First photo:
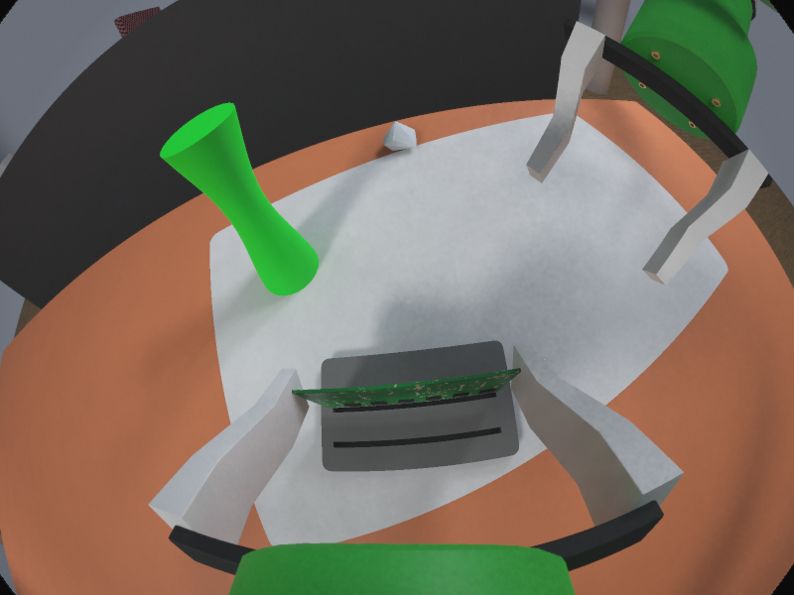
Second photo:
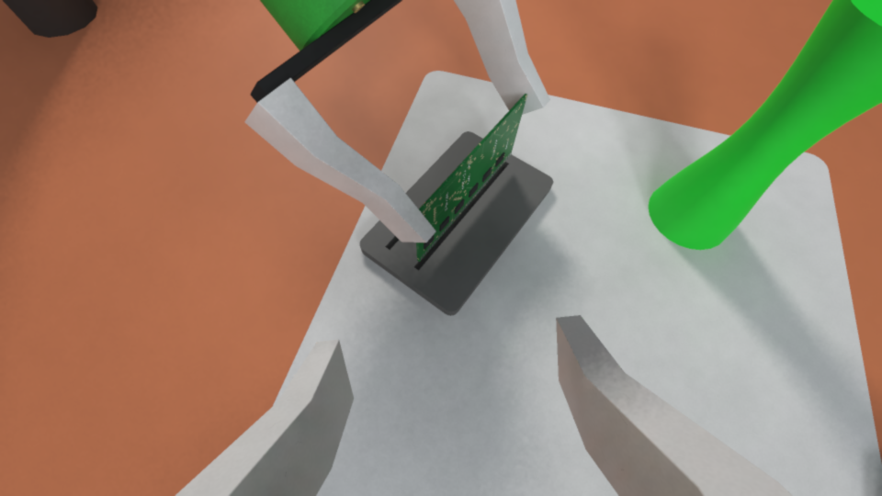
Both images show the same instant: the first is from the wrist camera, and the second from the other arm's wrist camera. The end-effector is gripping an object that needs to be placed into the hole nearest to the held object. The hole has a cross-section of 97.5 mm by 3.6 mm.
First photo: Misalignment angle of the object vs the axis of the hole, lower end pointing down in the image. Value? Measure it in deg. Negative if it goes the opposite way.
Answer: 0
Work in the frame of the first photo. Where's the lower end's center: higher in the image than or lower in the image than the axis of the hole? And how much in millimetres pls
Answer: 0.6 mm higher
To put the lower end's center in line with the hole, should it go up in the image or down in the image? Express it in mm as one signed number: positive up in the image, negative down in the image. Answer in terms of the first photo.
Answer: -0.6
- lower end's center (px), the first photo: (411, 401)
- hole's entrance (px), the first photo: (413, 404)
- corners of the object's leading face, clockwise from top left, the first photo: (332, 405), (492, 389), (492, 392), (333, 408)
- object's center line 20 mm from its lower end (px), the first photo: (409, 396)
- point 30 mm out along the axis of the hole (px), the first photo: (409, 396)
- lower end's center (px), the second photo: (467, 204)
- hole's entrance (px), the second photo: (464, 211)
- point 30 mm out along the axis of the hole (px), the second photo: (469, 182)
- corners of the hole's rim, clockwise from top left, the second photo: (504, 161), (508, 164), (419, 269), (414, 266)
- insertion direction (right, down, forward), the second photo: [-0.01, 0.46, 0.89]
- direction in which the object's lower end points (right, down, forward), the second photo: [-0.01, 0.46, 0.89]
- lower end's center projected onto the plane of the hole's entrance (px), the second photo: (466, 211)
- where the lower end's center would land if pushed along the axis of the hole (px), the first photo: (412, 403)
